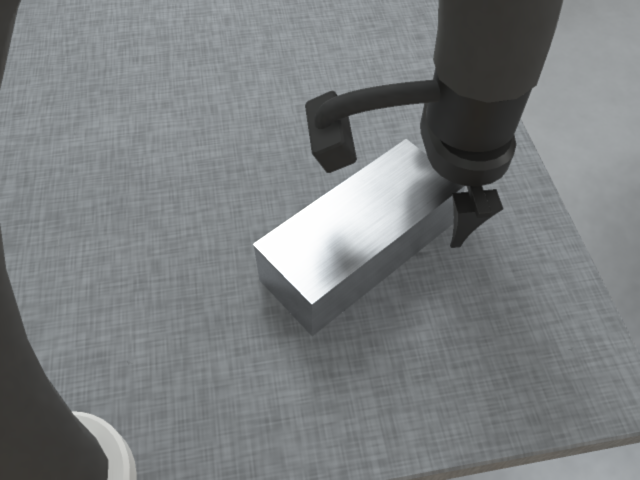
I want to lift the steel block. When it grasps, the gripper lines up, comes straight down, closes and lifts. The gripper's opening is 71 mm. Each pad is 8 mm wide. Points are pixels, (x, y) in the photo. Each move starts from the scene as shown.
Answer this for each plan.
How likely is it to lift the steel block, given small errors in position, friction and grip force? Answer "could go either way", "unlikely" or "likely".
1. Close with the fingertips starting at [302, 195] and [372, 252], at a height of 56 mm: unlikely
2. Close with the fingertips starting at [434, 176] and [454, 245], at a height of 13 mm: unlikely
